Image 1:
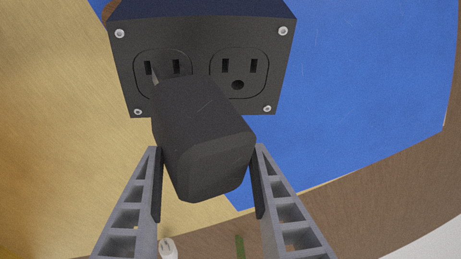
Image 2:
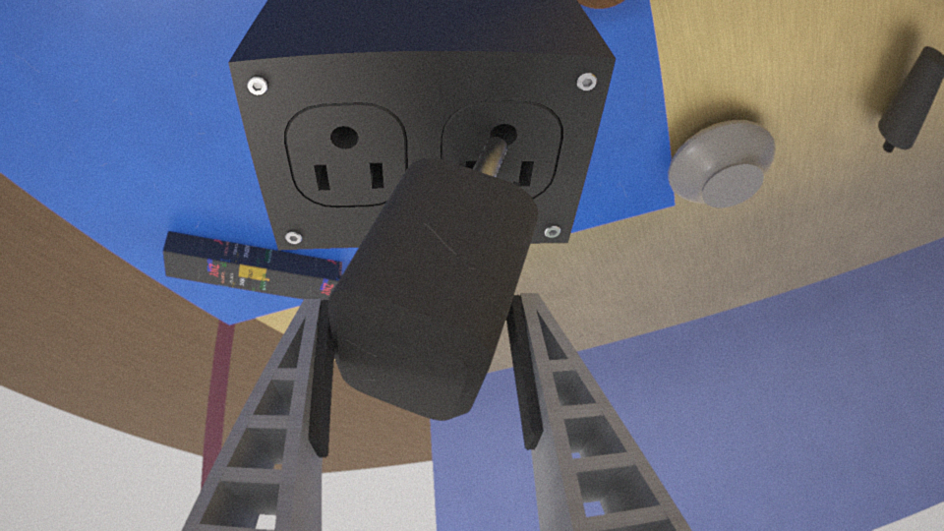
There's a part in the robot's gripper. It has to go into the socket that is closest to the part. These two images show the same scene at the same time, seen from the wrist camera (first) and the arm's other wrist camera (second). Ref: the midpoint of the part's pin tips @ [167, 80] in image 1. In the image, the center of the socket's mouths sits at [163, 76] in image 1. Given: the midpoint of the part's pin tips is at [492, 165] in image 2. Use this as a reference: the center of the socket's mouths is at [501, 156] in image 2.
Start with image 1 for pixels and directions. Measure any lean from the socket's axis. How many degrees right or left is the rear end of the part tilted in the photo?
21° right.

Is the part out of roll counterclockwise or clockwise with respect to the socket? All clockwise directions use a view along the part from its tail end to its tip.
Clockwise

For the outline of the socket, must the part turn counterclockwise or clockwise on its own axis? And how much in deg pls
Counterclockwise, 7°
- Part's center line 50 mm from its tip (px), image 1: [214, 167]
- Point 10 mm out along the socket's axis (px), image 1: [160, 90]
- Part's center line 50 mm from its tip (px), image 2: [406, 354]
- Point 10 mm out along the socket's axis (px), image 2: [506, 185]
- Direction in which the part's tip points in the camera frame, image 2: [0.30, -0.72, 0.62]
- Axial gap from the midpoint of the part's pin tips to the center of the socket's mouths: 3.1 mm
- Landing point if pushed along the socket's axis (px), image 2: [490, 156]
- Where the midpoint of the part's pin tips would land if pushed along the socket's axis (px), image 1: [168, 76]

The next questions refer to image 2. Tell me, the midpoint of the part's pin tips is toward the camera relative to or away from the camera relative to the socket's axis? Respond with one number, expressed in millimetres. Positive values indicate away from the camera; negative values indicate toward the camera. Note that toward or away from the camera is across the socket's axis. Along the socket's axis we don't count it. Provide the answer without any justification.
-0.5
